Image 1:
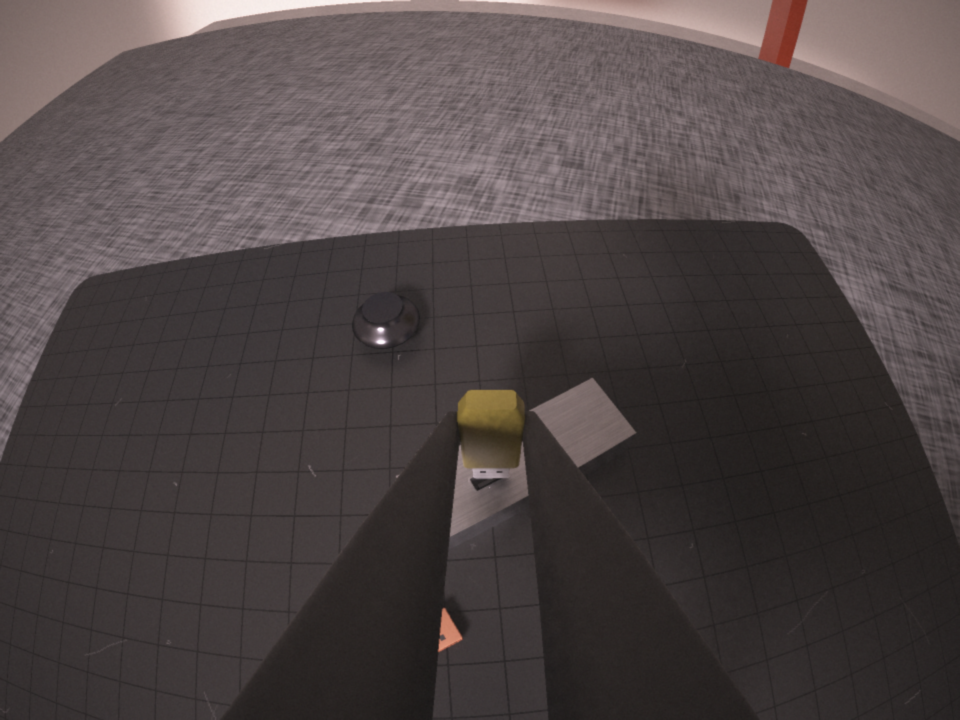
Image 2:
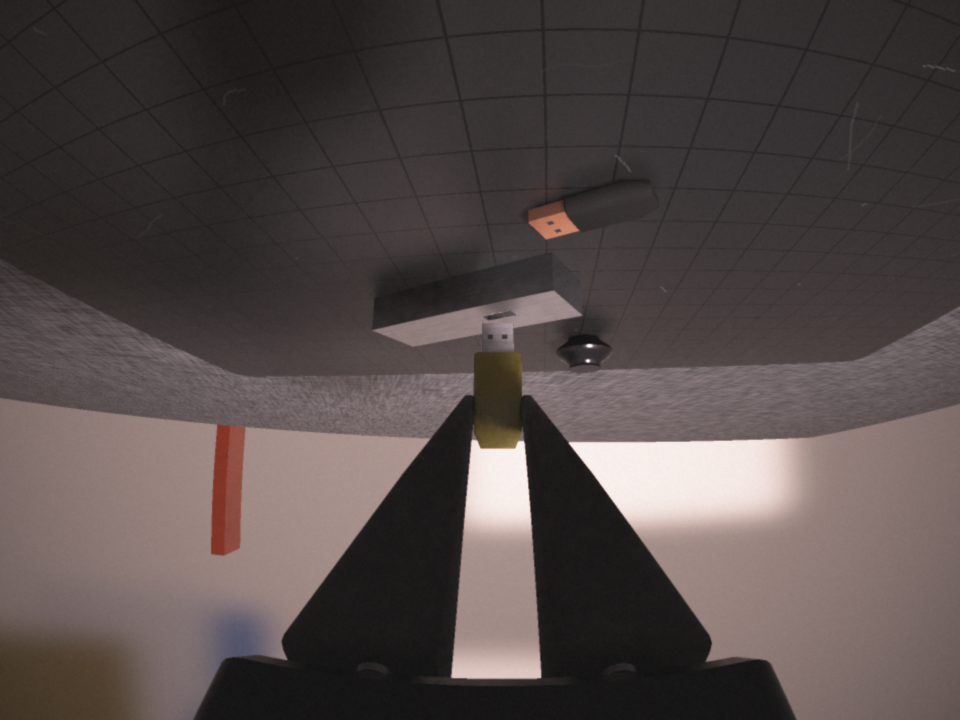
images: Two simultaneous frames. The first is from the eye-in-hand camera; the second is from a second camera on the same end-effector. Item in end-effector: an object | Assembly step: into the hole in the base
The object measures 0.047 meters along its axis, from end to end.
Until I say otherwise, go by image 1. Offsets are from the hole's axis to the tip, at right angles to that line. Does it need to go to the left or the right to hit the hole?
left
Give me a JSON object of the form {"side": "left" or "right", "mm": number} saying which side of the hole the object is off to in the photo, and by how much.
{"side": "right", "mm": 0.7}
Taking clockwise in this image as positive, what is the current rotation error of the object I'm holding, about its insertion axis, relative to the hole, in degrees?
+29°
